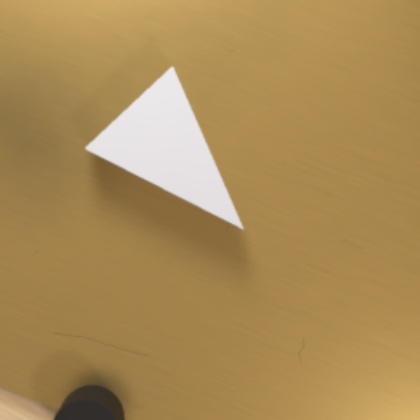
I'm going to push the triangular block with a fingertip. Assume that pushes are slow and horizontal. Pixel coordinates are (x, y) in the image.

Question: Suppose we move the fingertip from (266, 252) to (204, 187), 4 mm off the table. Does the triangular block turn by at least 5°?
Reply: No
